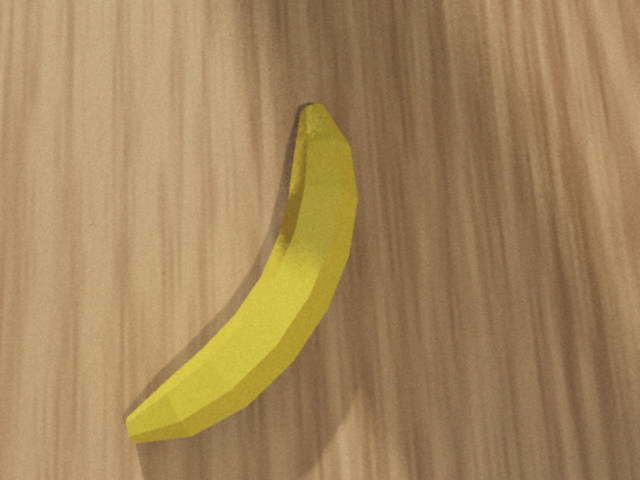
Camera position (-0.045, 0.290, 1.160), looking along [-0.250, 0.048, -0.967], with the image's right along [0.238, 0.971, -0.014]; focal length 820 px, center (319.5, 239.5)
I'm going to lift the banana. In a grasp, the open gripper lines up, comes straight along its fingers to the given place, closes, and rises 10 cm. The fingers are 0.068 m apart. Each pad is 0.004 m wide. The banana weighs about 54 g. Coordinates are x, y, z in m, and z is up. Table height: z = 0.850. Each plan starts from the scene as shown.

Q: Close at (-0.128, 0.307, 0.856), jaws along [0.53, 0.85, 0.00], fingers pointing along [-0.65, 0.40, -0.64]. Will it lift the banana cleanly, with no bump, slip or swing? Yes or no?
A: Yes

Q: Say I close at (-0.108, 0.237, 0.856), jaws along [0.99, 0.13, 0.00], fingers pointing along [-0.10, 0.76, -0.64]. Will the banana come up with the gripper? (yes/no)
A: no

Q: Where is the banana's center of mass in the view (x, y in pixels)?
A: (276, 285)

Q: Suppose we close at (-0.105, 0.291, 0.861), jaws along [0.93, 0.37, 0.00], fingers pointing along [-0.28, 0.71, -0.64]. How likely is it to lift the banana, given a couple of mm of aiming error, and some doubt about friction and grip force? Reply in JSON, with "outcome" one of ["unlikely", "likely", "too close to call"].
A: {"outcome": "likely"}
